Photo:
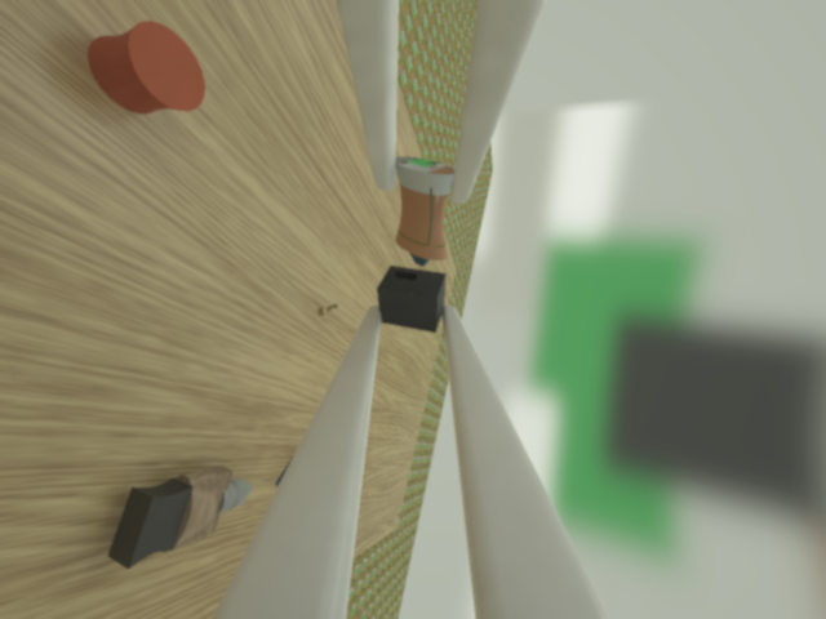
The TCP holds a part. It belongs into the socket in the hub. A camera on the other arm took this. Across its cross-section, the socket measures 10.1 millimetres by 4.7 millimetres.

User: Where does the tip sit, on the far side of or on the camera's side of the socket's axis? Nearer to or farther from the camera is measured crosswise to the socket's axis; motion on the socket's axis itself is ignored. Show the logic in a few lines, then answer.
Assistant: Tip at (420, 264), socket at (405, 275)
Gap along the axis ≈ 9.0 mm
Pushed straight in, it lands at (420, 282)
Its miss has a component of 7.4 px towards the camera
Scale that way ≈ 1.43 px/mm
Offset = 7.4 / 1.43 = 5.2 mm
Answer: Camera's side
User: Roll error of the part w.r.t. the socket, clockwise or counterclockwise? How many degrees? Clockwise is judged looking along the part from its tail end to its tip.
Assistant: Clockwise, 27°
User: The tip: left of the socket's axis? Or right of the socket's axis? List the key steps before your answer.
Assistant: Tip at (420, 264), socket at (405, 275)
Gap along the axis ≈ 9.0 mm
Pushed straight in, it lands at (420, 282)
Its miss has a component of 14.8 px right
Scale that way ≈ 2.43 px/mm
Offset = 14.8 / 2.43 = 6.1 mm
Answer: Right
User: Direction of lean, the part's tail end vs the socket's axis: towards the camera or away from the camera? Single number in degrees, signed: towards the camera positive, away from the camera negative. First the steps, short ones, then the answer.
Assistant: If it were straight, the part would be seen about 57° from end-on
It's seen about 58° from end-on
Its tail end leans 58 - 57 = 1° away from the camera, so its tip points towards the camera
Answer: -1
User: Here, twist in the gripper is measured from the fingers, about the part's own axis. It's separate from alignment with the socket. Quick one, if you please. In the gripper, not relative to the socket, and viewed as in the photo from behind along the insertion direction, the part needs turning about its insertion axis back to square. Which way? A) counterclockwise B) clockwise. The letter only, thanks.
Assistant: A
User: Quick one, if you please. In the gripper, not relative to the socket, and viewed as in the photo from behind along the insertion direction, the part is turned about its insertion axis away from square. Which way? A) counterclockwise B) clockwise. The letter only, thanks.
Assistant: B
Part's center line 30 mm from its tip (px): (422, 185)
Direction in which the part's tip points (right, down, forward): [-0.02, 0.77, 0.64]
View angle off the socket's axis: 55°
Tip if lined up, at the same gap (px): (404, 257)
